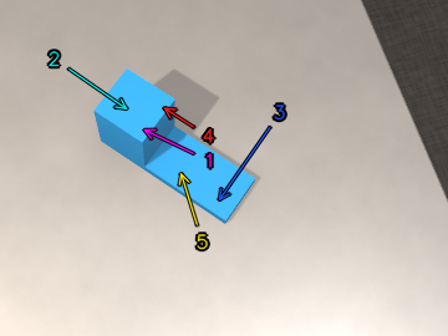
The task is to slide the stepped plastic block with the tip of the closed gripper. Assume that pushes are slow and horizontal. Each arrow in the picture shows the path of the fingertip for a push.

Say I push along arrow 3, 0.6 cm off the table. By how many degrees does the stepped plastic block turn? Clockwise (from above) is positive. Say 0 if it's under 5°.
22

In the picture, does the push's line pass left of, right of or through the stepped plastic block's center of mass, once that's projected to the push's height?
Right of it

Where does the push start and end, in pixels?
From [269, 127] to [219, 199]
